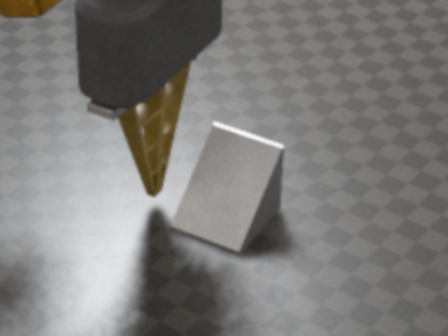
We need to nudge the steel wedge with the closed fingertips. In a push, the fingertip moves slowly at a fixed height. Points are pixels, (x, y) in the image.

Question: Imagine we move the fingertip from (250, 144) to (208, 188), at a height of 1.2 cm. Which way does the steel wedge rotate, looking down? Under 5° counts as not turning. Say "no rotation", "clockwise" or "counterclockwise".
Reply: counterclockwise
